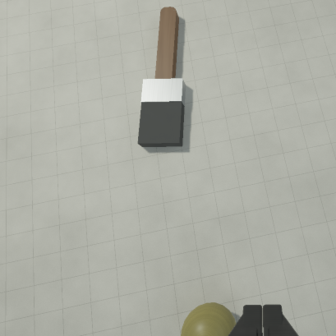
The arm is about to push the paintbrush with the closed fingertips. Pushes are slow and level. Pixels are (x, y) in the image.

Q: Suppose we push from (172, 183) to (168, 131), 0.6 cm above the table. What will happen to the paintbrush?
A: It slides along with almost no turn.

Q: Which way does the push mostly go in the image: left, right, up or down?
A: up
